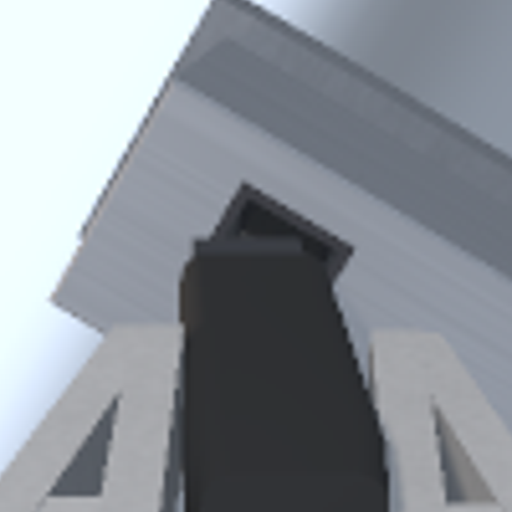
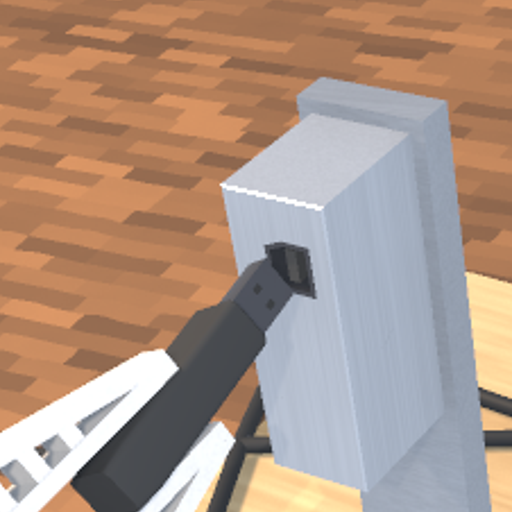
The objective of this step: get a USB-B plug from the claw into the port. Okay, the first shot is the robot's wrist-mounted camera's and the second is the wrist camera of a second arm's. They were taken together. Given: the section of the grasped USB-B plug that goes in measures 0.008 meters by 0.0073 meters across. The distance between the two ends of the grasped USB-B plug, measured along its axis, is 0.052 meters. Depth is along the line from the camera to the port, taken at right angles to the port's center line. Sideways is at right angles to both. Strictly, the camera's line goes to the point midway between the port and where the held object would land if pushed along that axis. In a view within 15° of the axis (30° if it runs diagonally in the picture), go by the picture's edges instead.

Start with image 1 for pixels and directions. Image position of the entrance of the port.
[269, 265]

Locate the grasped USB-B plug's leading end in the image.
[245, 284]

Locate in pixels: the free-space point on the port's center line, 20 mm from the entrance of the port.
[232, 335]

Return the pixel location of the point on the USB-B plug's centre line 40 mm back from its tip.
[278, 480]

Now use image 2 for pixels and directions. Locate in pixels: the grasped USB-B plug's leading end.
[266, 279]

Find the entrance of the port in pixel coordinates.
[289, 268]

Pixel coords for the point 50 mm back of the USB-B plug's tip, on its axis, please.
[111, 487]

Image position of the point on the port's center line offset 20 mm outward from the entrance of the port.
[220, 328]

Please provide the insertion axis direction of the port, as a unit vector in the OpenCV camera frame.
[0.50, -0.55, 0.67]

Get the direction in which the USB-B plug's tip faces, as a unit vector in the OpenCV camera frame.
[0.41, -0.69, 0.60]

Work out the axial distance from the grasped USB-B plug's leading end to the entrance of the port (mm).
5.7 mm

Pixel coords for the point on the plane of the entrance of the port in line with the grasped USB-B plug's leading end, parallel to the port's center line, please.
[286, 263]

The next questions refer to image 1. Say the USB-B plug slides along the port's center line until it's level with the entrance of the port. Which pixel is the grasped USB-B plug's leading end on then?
[255, 265]

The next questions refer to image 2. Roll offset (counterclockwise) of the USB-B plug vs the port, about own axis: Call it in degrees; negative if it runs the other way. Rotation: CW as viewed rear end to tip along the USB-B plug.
29

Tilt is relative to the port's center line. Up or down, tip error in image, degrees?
Up 10°

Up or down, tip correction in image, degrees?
Down 10°

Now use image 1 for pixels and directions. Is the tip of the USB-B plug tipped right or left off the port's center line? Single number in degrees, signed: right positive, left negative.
-10

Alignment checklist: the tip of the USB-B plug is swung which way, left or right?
left
